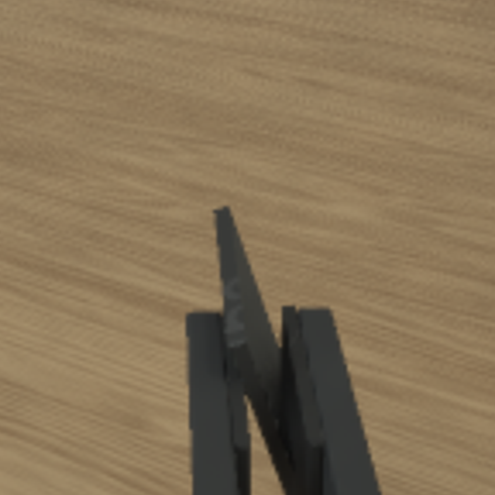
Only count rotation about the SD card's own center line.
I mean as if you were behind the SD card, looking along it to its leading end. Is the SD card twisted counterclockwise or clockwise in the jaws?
counterclockwise

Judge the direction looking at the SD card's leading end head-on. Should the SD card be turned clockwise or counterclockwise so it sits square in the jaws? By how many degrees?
counterclockwise, 17 deg
